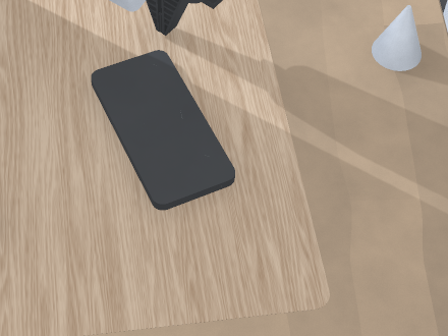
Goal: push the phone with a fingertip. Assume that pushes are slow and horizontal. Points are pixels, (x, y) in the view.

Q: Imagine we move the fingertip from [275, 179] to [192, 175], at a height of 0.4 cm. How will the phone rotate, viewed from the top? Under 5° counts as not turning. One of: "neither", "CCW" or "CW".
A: CW
